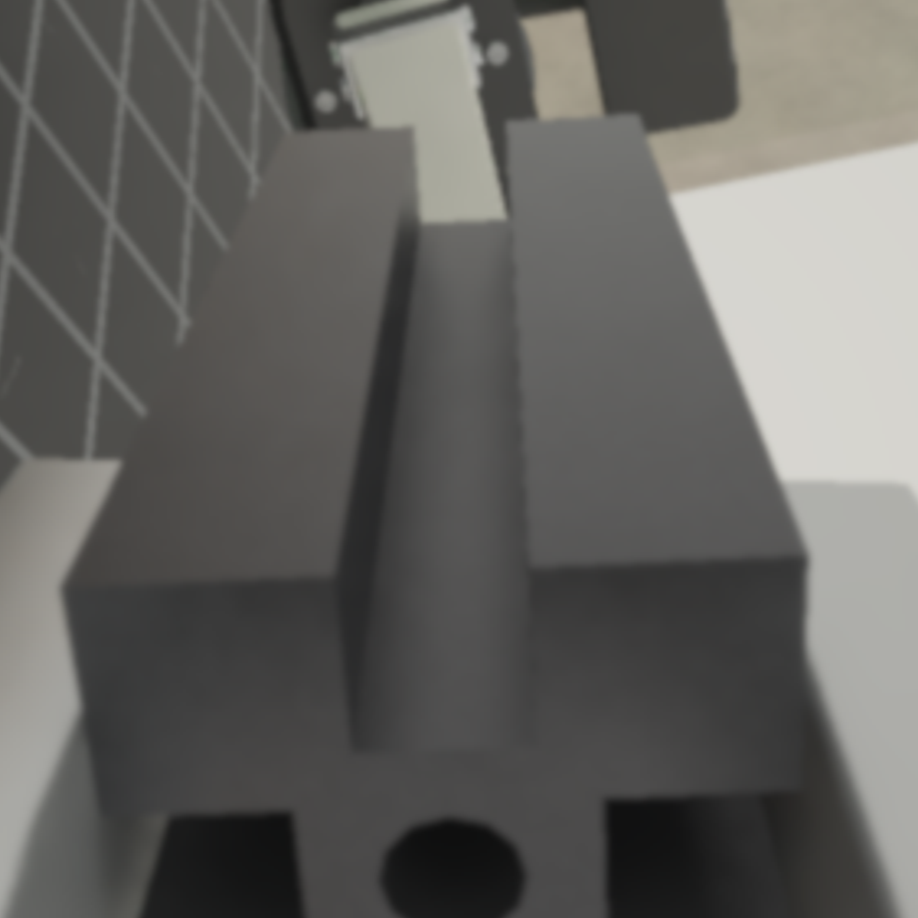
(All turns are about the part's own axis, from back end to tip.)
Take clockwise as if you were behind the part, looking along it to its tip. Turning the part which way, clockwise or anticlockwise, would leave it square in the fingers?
Clockwise

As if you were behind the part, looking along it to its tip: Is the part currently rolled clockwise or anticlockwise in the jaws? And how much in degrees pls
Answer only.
Anticlockwise, 5°
